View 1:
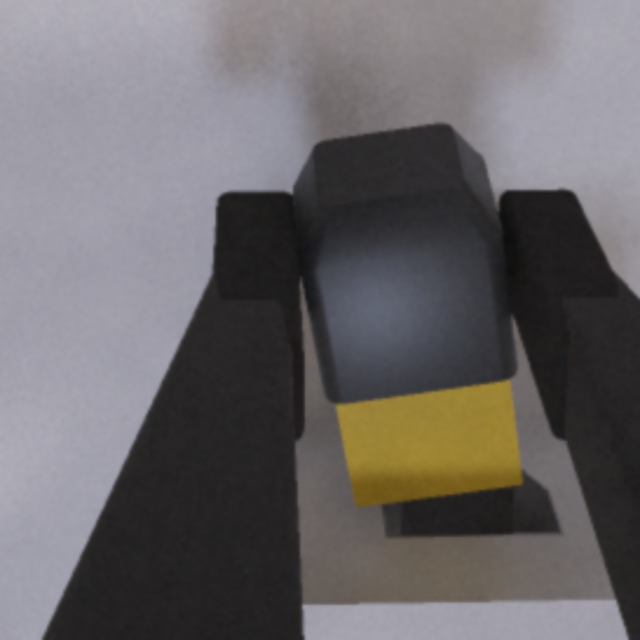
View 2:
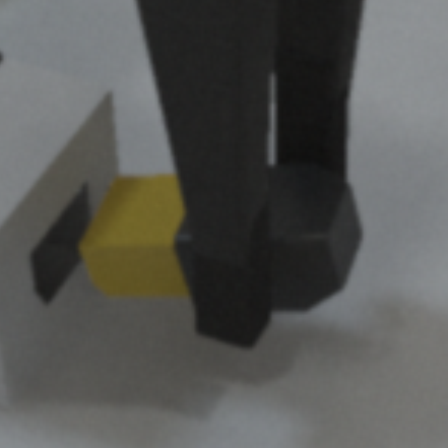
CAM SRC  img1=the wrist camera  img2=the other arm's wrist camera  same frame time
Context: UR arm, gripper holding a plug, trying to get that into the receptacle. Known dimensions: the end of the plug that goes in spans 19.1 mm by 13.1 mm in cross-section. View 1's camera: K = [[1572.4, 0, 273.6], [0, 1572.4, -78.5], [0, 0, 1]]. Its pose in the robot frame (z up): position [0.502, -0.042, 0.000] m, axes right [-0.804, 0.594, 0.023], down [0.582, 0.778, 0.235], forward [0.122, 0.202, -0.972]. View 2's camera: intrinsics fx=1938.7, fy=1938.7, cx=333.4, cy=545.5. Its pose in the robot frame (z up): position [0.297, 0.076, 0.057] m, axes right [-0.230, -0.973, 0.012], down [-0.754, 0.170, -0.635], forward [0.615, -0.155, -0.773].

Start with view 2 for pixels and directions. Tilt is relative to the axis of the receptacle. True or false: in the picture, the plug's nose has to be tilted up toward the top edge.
True
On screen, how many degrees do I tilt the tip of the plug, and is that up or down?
16°, up
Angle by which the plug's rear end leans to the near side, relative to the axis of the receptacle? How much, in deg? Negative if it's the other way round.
4
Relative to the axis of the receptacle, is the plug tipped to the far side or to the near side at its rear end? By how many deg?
4° to the near side
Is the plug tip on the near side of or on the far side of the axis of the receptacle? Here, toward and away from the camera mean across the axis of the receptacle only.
Far side
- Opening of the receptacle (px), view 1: (466, 499)
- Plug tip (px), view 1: (432, 453)
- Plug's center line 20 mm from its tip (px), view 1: (412, 324)
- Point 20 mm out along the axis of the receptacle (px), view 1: (470, 345)
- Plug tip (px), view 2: (107, 242)
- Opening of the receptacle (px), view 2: (62, 248)
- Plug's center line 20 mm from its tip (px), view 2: (218, 239)
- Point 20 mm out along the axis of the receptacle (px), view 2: (169, 281)
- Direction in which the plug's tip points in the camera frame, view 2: [-0.95, -0.03, 0.32]
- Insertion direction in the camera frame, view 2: [-0.92, -0.31, 0.24]
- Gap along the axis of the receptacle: 6 mm
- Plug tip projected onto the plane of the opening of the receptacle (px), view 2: (74, 231)
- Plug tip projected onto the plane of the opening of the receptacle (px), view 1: (431, 501)
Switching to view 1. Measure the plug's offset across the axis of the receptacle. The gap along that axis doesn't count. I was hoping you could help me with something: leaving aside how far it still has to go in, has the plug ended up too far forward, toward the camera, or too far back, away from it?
forward
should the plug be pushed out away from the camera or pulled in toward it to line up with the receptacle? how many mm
pushed out away from the camera, 1 mm
